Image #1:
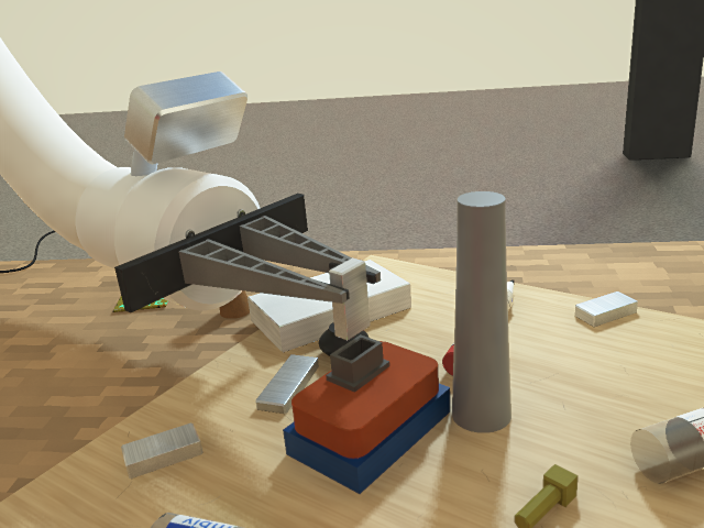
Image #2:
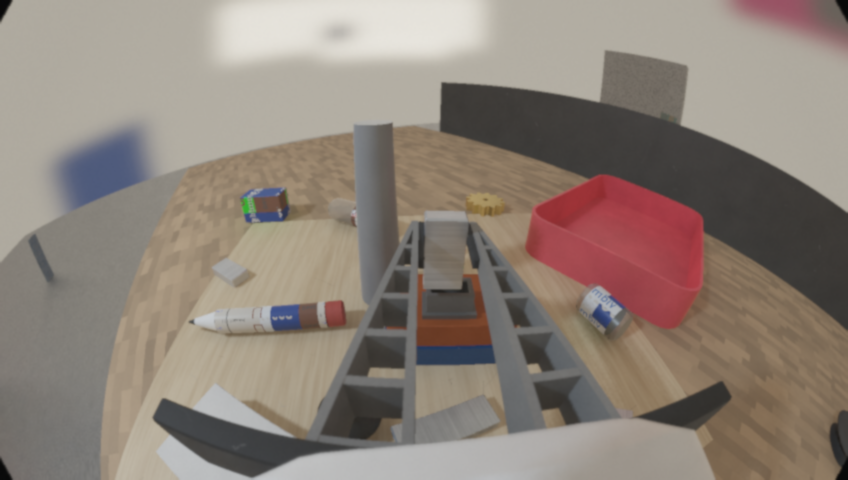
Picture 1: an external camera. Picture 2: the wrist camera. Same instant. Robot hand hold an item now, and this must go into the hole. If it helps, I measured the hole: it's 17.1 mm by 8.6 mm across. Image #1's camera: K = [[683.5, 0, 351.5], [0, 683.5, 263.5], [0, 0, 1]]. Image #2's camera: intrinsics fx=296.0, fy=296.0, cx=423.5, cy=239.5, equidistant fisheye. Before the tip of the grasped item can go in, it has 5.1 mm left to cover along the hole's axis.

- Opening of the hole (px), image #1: [356, 348]
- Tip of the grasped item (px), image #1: [353, 331]
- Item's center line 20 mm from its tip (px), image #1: [349, 292]
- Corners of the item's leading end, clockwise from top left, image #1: [336, 336], [358, 323], [369, 326], [347, 341]
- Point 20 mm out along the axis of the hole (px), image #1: [352, 309]
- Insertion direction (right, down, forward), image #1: [0.08, 0.91, 0.40]
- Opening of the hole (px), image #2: [449, 286]
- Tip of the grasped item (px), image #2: [441, 284]
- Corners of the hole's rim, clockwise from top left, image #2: [431, 280], [467, 280], [469, 292], [431, 292]
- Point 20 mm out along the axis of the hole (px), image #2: [453, 249]
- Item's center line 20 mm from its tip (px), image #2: [444, 245]
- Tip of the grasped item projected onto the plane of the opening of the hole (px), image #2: [441, 293]
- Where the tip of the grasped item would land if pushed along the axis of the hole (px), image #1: [353, 341]
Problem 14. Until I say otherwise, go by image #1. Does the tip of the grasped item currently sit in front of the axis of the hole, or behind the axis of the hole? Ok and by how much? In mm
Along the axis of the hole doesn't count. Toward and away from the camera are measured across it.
7 mm behind
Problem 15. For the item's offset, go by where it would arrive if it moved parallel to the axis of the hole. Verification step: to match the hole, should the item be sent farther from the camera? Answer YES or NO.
NO
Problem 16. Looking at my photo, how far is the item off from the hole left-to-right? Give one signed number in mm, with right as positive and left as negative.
-1 mm
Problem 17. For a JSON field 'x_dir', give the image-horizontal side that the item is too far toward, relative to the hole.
left
